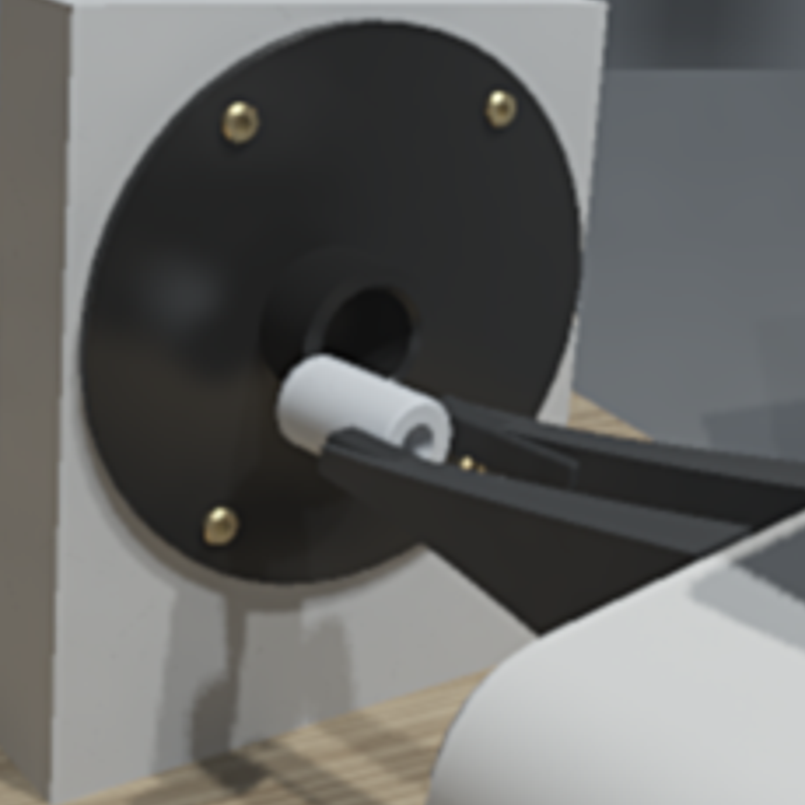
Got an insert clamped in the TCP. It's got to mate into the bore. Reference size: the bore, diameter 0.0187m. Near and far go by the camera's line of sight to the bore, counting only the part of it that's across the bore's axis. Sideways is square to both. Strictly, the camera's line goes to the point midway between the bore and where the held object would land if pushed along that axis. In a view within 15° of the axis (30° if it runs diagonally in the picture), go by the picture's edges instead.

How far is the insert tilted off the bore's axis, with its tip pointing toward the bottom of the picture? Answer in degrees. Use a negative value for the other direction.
4

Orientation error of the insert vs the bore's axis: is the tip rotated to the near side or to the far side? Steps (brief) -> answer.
If it were straight, the insert would be seen about 38° from end-on
It's seen about 45° from end-on
Its back end leans 45 - 38 = 7° to the far side, so its tip points to the near side
So: near side

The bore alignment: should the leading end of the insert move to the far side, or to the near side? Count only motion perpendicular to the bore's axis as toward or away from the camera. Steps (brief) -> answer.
Tip at (313, 400), bore at (372, 343)
Gap along the axis ≈ 1.3 mm
Pushed straight in, it lands at (309, 398)
Its miss has a component of 27.2 px to the near side
Scale that way ≈ 4.57 px/mm
Offset = 27.2 / 4.57 = 6.0 mm
So: far side
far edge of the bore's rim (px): (407, 364)
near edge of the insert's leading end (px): (285, 385)
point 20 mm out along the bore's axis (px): (439, 378)
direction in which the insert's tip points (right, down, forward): [-0.74, -0.21, 0.64]
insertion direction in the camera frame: [-0.64, -0.22, 0.74]
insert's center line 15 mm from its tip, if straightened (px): (362, 429)
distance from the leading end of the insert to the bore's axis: 14.6 mm
